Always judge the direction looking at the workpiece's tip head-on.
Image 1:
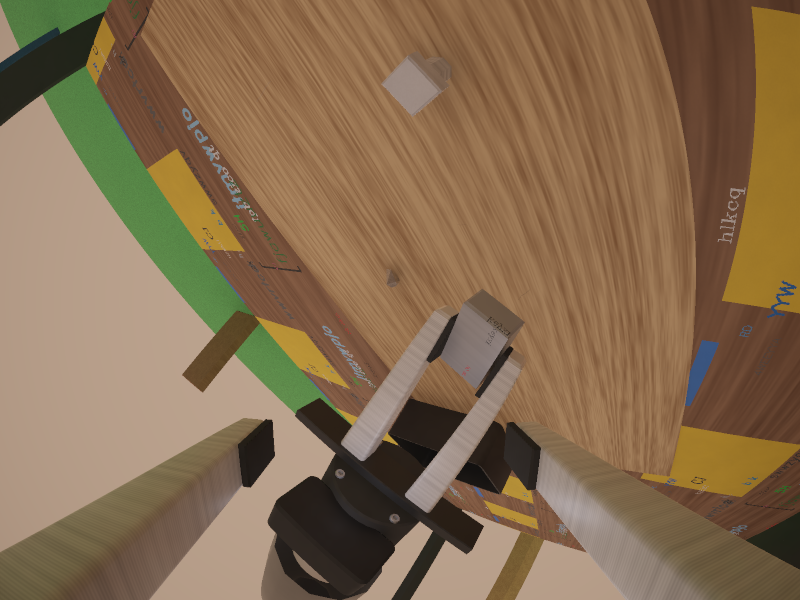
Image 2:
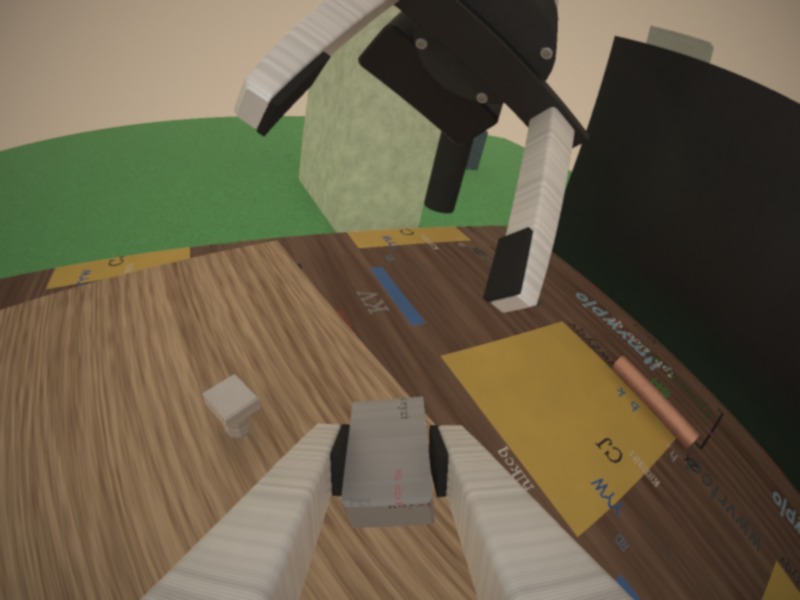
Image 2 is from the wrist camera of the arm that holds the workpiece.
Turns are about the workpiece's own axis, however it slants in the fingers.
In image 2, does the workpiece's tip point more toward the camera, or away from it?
Away
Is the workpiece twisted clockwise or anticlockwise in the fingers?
Clockwise
